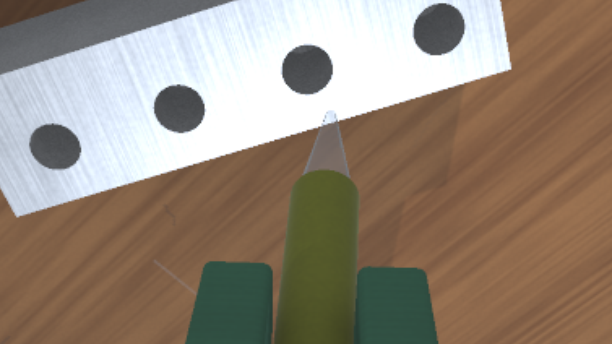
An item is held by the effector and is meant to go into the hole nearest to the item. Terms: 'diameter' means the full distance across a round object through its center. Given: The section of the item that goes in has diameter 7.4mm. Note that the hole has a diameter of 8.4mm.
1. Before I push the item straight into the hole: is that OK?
No. Tilt the item's tail end 9 deg right and 7 deg towards the camera, pivoting on its tip. Shift the item 2.2 mm left. Then slide it straight in.
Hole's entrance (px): (307,70)
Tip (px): (331,114)
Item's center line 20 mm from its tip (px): (324,197)
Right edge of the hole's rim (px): (332,64)
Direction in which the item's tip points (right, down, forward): [0.05, -0.72, 0.69]
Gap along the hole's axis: 18.1 mm
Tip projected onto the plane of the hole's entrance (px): (320,68)
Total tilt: 12 deg
